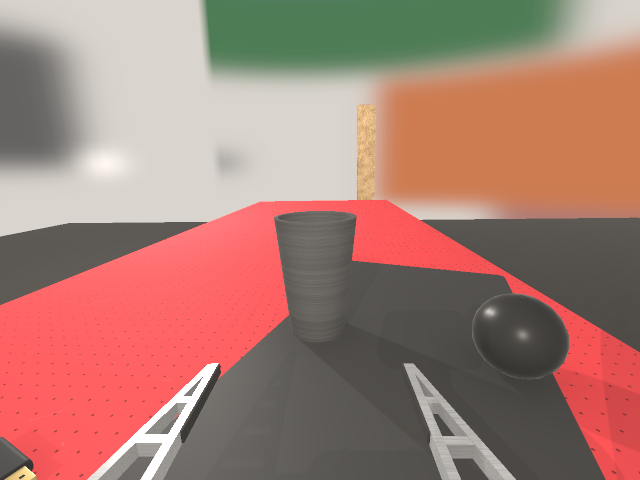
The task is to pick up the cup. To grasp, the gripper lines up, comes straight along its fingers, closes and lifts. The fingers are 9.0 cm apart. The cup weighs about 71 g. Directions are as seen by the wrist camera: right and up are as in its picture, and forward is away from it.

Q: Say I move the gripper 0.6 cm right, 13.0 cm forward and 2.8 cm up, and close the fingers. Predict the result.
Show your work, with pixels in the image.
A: Open fingertips: (273, 279) and (370, 278)
Their height above the table: 5.1 cm
Way in: clear.
The fingers overlap it by 2.9 cm from their tips.
Width at the pads: 6.0 cm
Once gripped, the pads press on it about 10° from head-on.
Weight: about 71 g
Center of mass: (316, 276)
The pads can hold that.
Answer: It's held firmly, and lifts cleanly.
